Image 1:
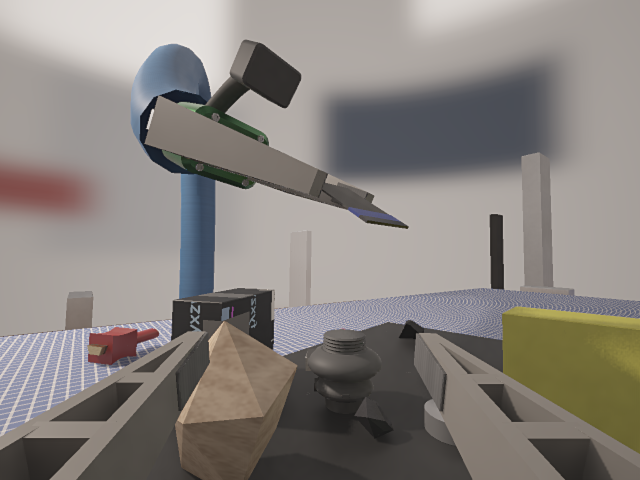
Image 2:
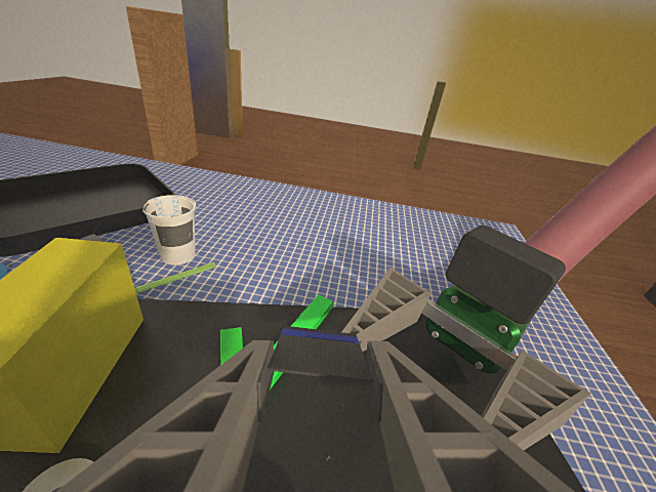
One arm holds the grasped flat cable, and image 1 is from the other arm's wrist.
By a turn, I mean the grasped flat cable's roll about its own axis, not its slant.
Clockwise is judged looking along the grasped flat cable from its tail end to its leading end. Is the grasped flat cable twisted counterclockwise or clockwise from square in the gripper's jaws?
clockwise
